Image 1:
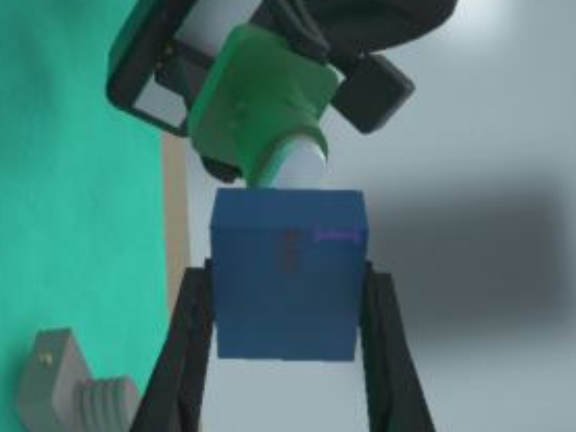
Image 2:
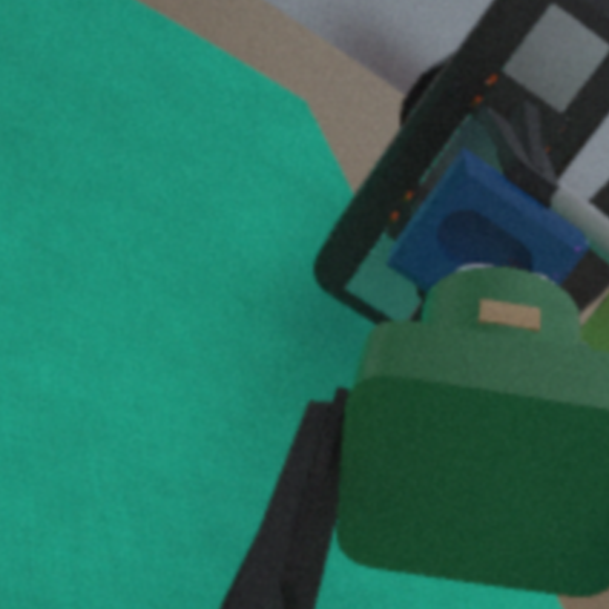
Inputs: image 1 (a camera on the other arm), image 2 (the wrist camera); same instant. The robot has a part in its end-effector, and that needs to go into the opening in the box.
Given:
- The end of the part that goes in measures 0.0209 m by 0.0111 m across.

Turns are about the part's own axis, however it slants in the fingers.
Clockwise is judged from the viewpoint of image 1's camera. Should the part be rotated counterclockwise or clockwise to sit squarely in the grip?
Clockwise
